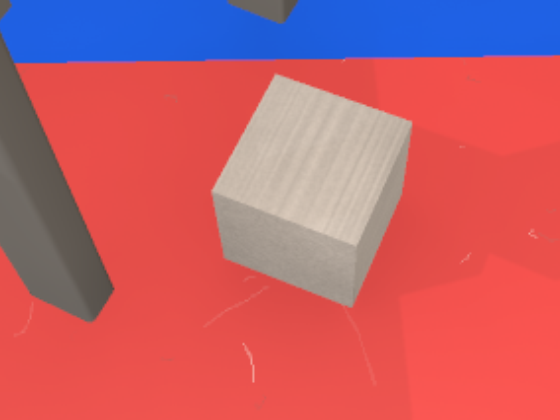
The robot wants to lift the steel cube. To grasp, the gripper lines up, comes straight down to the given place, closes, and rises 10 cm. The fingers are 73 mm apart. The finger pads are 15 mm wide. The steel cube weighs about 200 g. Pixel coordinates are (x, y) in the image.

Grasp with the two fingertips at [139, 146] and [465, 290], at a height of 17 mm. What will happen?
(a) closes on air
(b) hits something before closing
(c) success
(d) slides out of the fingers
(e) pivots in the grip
c
